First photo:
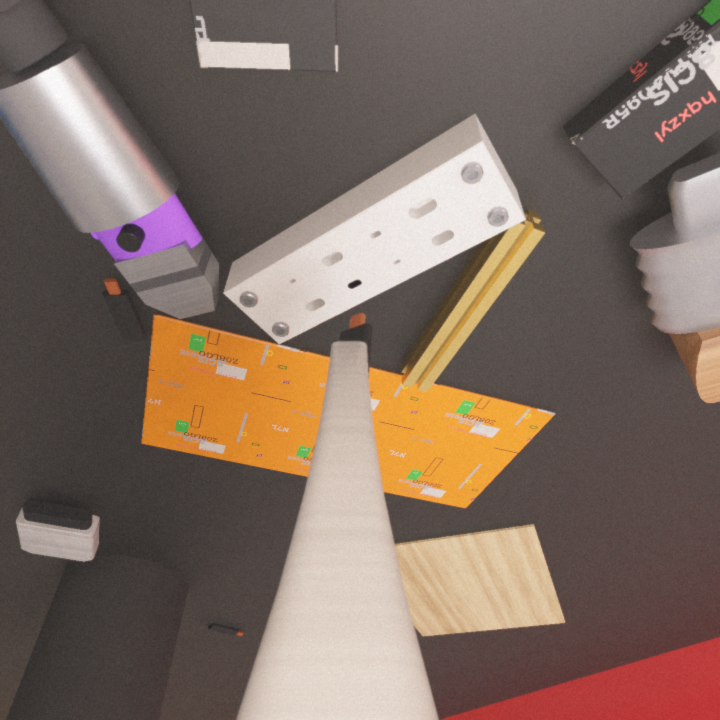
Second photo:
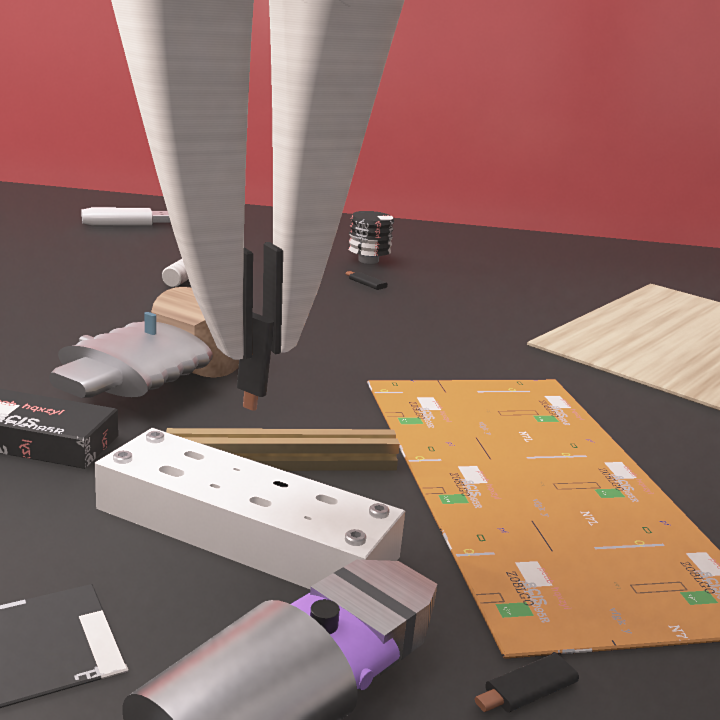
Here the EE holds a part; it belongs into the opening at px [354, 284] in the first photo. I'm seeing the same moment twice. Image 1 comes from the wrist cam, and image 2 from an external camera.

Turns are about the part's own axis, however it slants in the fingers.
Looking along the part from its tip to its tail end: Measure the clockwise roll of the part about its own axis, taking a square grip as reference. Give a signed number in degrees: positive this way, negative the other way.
31
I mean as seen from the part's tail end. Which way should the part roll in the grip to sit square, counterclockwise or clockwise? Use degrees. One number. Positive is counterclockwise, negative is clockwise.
-31
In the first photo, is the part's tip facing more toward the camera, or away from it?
Away
